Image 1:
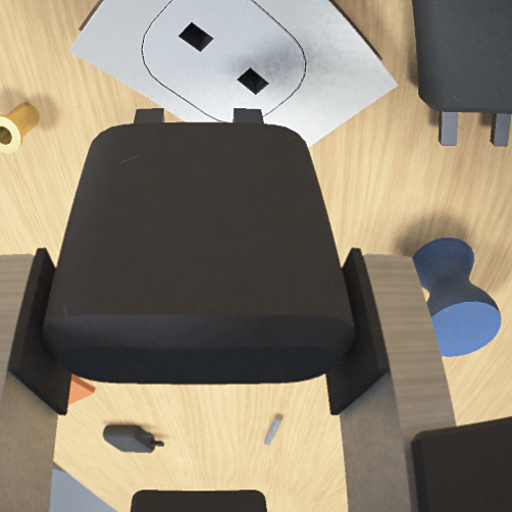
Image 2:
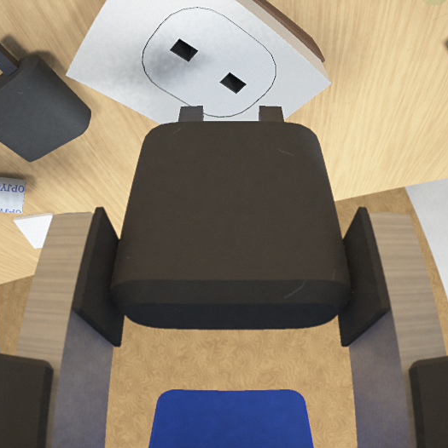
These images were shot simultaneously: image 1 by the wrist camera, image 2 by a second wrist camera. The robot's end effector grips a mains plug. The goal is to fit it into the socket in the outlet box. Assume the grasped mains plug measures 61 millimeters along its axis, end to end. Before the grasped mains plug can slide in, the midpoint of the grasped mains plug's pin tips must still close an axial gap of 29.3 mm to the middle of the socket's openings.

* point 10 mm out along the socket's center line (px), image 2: [207, 80]
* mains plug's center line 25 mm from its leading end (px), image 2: [231, 170]
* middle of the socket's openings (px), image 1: [225, 59]
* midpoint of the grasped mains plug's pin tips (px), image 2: [231, 110]
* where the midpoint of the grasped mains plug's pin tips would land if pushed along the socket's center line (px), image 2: [231, 64]
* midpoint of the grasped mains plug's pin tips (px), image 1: [198, 113]
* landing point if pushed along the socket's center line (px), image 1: [198, 61]

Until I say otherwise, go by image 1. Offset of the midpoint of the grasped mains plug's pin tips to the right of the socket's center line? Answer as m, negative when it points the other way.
-0.008

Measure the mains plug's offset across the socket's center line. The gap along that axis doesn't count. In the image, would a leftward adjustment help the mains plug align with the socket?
No
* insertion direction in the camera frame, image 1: [0.00, -0.86, 0.51]
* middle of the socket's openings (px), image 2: [209, 66]
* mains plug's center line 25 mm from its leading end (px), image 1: [198, 184]
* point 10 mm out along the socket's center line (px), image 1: [227, 74]

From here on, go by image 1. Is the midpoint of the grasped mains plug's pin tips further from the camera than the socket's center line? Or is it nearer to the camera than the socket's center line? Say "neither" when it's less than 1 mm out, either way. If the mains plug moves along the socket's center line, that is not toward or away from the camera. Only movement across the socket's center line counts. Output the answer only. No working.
neither

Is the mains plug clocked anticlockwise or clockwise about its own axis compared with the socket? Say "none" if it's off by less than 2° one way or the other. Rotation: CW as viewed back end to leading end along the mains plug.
anticlockwise

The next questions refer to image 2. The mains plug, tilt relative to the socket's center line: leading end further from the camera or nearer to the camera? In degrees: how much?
0.0°
